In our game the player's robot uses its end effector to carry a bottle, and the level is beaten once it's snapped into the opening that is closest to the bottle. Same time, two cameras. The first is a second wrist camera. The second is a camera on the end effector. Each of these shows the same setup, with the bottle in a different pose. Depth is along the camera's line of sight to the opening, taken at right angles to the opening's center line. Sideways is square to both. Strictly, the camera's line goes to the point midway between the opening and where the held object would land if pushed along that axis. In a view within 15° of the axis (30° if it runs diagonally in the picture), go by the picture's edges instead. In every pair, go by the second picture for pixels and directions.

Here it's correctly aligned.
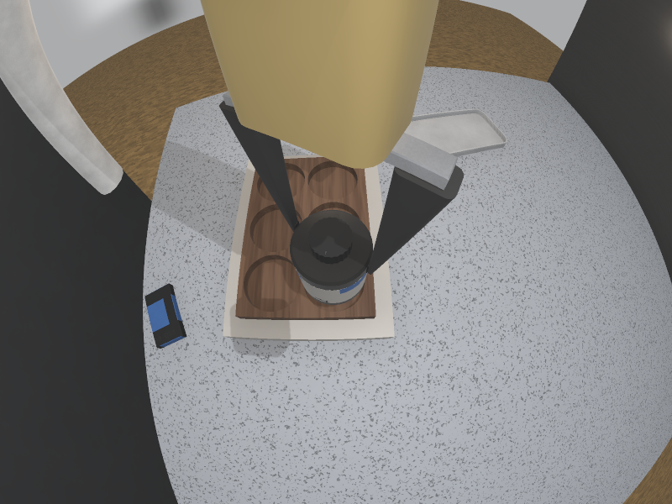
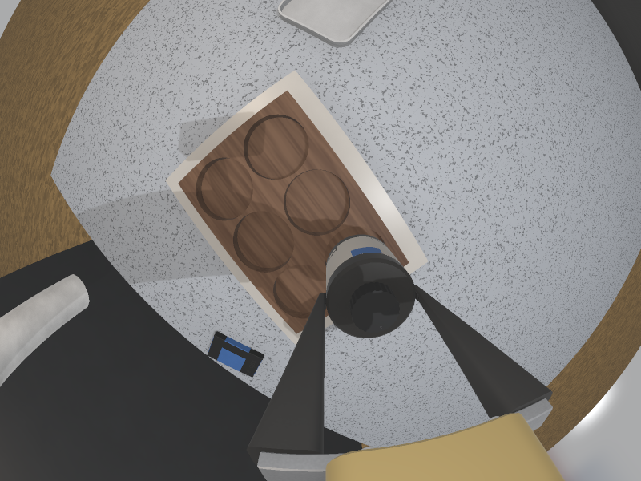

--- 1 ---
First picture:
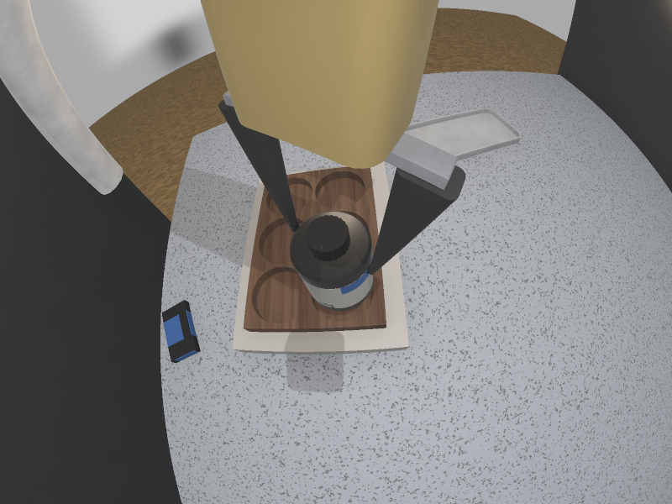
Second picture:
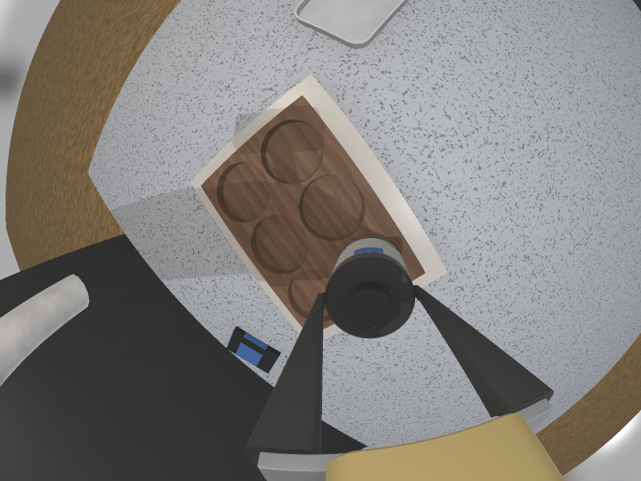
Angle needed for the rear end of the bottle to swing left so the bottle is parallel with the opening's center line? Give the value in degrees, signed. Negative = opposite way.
0.1
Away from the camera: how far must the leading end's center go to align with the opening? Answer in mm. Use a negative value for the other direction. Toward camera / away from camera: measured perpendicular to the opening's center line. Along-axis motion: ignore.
3.2
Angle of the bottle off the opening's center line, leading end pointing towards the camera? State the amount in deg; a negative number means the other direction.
-2.2
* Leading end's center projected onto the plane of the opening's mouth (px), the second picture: (370, 261)
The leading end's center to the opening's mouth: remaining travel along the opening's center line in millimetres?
Hard to tell from this far: roughly 10 to 34 mm. A closer look would help.

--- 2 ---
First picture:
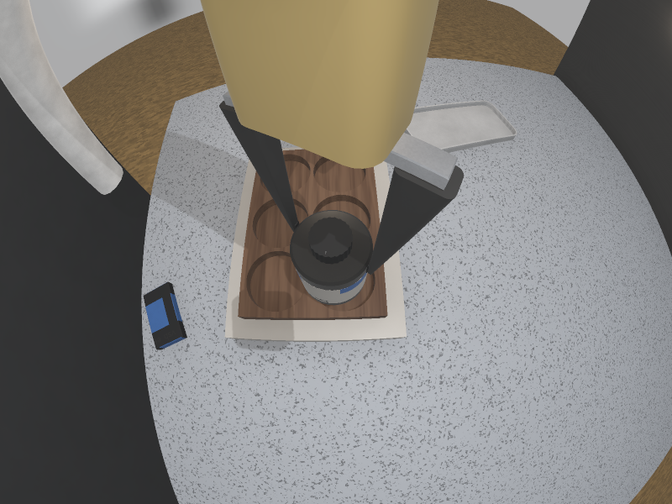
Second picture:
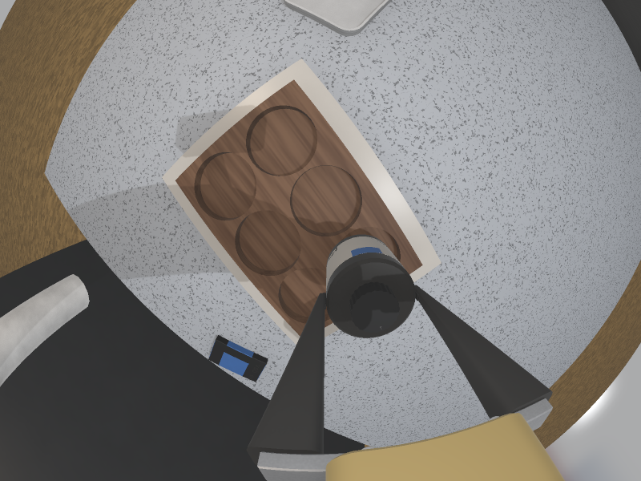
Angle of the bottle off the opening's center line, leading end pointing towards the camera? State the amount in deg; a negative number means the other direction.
-1.2
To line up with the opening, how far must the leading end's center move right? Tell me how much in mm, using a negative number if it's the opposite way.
8.4
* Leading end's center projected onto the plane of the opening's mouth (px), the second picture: (358, 263)
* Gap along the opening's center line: 8.1 mm
